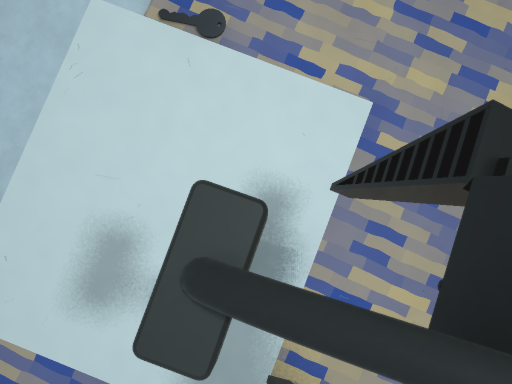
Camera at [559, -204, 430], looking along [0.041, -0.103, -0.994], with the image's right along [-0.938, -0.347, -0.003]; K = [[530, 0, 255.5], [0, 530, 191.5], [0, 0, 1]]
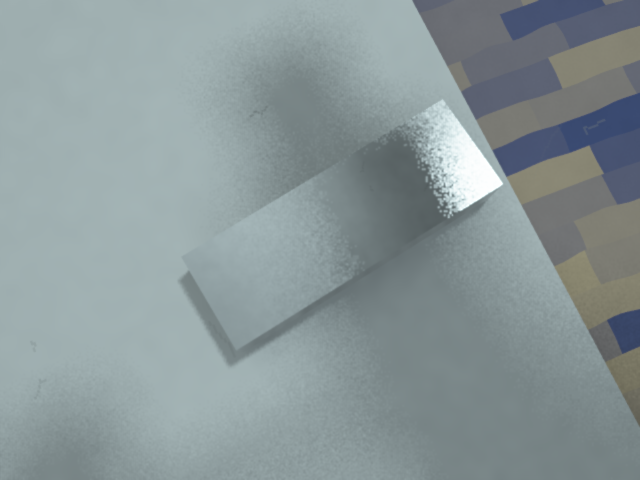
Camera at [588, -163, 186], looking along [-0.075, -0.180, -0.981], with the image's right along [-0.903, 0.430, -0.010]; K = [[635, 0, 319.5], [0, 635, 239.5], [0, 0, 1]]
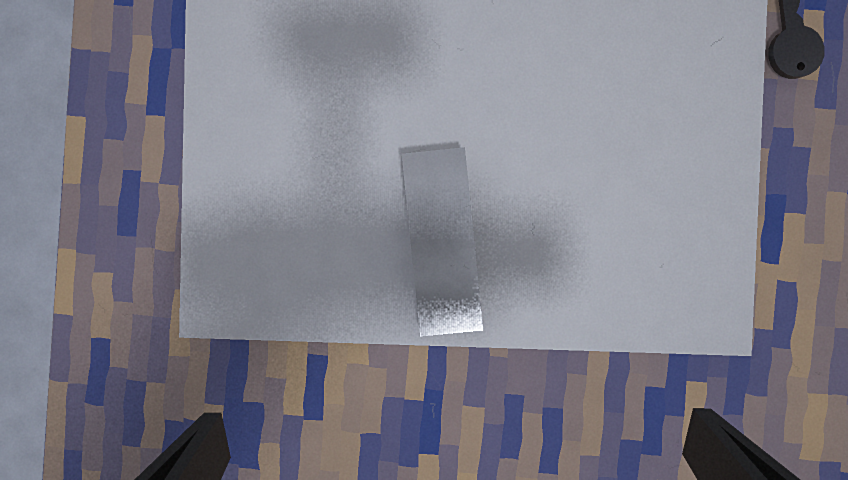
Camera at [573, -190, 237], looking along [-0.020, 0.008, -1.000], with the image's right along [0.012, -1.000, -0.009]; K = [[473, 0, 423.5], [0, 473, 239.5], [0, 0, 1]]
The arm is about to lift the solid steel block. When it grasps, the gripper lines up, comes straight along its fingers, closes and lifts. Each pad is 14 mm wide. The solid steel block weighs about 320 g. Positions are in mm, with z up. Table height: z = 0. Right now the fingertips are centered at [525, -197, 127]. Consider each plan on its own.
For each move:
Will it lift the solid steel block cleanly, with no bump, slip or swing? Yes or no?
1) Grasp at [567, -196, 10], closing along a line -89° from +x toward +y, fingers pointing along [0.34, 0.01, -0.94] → Yes
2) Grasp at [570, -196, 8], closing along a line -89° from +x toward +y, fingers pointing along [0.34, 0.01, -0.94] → Yes
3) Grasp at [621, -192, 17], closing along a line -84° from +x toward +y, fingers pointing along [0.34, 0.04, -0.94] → No
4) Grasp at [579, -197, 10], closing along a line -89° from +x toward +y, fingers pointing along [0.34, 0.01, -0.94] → Yes
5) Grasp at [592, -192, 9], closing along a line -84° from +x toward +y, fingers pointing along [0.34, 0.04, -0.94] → Yes
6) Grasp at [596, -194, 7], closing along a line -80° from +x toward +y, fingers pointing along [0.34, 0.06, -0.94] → Yes
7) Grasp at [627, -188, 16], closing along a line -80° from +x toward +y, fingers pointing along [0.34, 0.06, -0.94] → No
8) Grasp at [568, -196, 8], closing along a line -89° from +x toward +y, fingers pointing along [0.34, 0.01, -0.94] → Yes
